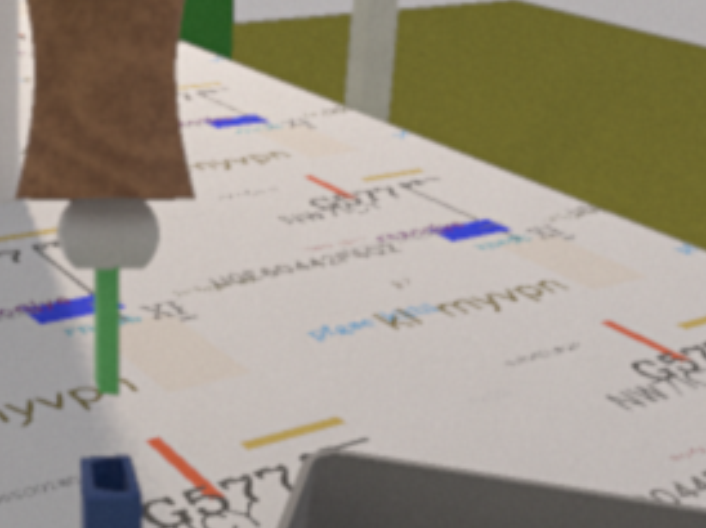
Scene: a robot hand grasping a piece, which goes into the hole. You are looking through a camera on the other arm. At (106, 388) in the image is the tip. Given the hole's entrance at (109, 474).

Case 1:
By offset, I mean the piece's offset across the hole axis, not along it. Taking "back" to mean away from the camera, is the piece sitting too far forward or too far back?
too far back
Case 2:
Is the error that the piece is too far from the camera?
Yes
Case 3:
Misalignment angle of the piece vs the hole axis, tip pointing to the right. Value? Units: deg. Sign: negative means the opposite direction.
-1.6
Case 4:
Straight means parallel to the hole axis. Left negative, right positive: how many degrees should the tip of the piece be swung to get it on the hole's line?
1.6°
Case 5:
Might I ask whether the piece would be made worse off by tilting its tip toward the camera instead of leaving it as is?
Yes
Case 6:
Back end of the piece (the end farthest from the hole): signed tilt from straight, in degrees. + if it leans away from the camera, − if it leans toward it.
3.7°
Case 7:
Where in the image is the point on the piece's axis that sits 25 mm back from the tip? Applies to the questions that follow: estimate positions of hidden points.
(105, 207)
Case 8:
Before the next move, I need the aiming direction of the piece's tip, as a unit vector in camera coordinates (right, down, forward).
[0.00, 1.00, 0.01]
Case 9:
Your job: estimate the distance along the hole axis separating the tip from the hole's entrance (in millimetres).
10.9 mm
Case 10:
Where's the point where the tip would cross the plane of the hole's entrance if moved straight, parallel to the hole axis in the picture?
(108, 465)
